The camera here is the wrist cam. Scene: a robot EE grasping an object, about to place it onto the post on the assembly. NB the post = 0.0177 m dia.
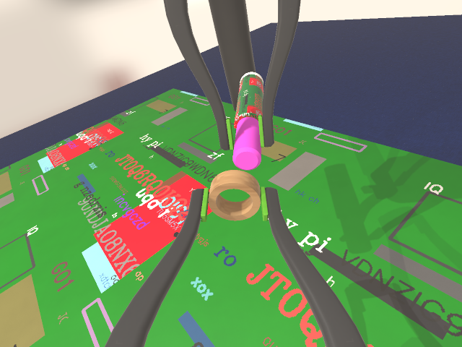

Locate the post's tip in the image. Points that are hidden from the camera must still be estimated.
(246,160)

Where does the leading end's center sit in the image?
(235,189)

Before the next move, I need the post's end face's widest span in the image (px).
23

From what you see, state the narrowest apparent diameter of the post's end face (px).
18

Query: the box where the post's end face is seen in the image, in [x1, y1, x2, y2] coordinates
[235, 151, 258, 169]

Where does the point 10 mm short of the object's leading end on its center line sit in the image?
(234,202)

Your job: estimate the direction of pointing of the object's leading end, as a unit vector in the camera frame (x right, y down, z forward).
[0.05, -0.62, 0.78]

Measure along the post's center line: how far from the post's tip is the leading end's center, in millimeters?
29.6 mm

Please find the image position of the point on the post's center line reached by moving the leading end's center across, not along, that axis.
(244,193)

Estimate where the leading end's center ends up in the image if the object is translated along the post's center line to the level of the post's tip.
(238,156)

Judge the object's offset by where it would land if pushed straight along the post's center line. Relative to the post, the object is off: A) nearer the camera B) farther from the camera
A

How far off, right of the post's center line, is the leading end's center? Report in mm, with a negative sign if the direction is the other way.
-5.2
